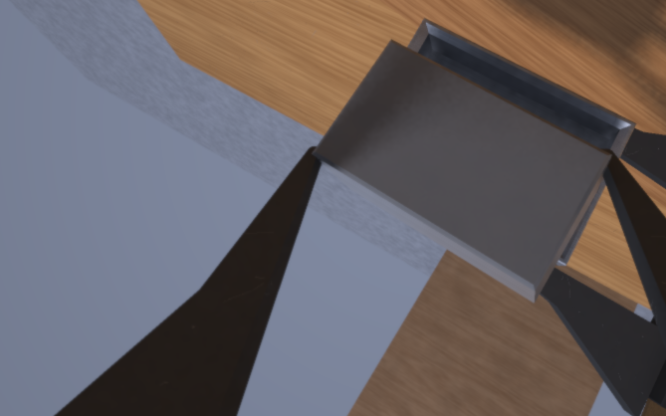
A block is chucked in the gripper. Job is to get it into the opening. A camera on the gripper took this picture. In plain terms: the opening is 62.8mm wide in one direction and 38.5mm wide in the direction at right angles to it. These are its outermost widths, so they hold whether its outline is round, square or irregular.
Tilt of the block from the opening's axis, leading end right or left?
Right
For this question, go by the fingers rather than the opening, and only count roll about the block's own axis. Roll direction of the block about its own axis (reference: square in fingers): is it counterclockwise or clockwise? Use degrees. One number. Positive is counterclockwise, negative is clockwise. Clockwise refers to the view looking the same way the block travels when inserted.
-31
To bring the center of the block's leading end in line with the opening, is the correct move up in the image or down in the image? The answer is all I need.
Up
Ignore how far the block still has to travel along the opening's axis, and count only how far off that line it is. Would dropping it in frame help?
No
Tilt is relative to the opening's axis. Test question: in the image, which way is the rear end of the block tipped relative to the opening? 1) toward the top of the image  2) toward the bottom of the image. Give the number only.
1
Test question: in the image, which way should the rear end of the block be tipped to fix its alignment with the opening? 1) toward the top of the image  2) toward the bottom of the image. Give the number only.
2
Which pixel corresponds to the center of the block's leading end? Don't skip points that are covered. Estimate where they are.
(470, 191)
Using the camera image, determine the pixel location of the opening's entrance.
(491, 135)
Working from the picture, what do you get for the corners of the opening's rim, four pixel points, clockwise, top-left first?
(428, 30), (621, 127), (560, 249), (363, 142)
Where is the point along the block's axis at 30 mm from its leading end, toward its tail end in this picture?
(458, 159)
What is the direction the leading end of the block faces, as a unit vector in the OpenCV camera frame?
[0.12, 0.34, 0.93]
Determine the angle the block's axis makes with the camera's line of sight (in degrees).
14°
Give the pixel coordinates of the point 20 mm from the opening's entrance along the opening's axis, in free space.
(493, 120)
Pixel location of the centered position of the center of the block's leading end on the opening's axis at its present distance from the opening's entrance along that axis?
(492, 129)
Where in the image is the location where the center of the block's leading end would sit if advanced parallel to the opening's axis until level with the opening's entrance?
(471, 194)
